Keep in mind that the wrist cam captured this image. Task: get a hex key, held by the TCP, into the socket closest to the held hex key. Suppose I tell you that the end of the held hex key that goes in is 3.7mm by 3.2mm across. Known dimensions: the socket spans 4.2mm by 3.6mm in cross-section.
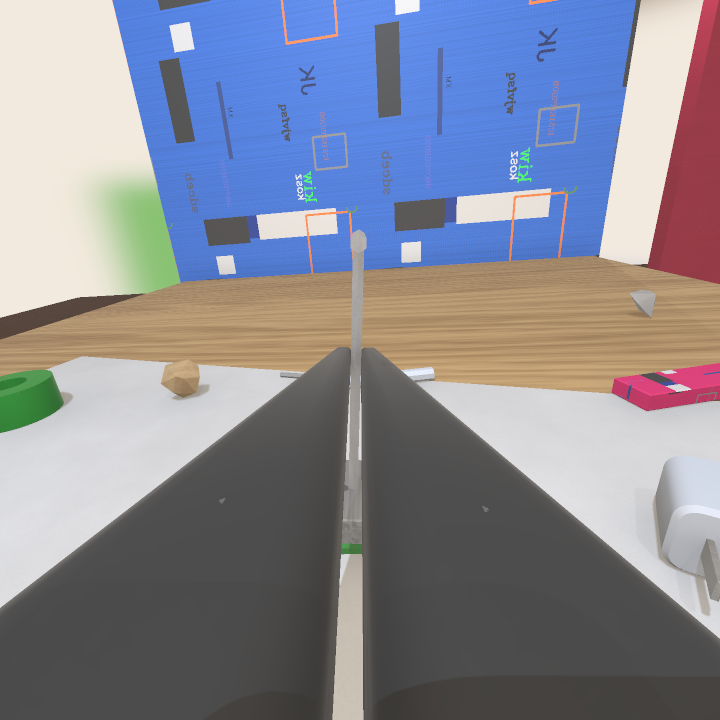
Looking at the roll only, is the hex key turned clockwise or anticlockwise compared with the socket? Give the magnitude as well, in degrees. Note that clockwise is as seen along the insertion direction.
Can't tell exactly from this view: probably between 25 deg clockwise and 8 deg anticlockwise. I'd look again from closer, or from another side.
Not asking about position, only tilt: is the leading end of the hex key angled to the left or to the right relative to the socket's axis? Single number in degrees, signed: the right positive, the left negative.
-1
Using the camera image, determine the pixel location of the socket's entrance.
(343, 487)
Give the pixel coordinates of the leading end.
(353, 486)
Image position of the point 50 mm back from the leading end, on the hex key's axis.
(356, 355)
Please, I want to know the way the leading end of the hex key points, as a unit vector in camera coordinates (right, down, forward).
[-0.01, 0.93, 0.36]
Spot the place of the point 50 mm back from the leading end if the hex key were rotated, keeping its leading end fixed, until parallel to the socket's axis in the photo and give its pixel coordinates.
(353, 356)
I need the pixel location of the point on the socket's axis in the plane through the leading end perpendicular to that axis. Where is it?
(343, 486)
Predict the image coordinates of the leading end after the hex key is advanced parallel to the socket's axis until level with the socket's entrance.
(353, 487)
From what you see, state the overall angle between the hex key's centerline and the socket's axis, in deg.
1 deg
